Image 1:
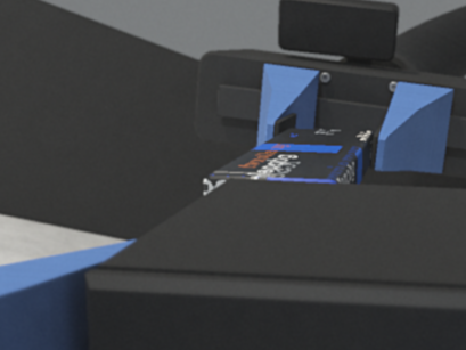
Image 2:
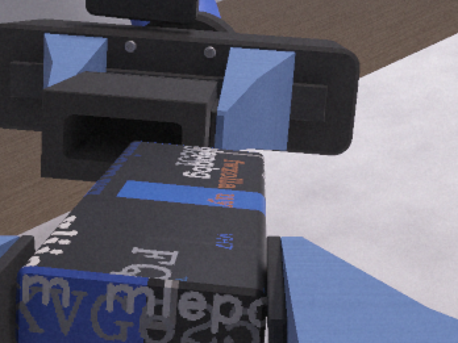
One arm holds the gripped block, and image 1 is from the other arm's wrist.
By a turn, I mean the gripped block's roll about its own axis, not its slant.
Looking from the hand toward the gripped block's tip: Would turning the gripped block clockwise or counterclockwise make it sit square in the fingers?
Counterclockwise
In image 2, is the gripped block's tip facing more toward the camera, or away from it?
Away
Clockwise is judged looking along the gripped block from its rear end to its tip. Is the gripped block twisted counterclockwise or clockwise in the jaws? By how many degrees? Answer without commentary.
Clockwise, 6°
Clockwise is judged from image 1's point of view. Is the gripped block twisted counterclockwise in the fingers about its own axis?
Yes
